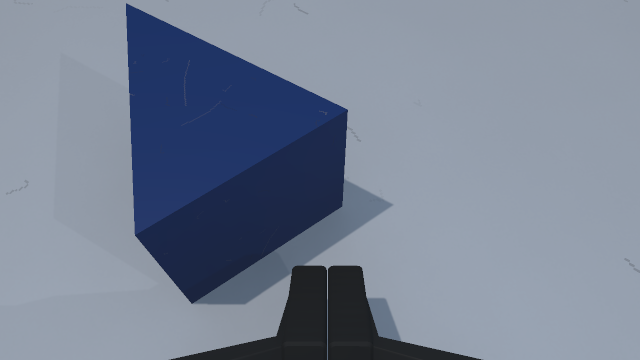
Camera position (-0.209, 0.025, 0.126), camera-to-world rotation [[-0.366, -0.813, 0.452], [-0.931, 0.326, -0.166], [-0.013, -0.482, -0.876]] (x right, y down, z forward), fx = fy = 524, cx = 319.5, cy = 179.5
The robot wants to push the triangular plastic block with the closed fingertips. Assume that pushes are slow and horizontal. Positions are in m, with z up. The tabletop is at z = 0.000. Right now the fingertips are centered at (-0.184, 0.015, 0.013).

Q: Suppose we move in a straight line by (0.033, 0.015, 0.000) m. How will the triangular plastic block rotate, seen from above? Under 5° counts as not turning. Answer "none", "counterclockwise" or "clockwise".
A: clockwise

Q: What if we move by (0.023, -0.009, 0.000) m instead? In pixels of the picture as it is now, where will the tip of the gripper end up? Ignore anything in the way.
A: (327, 214)

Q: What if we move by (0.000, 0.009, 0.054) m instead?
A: (259, 234)
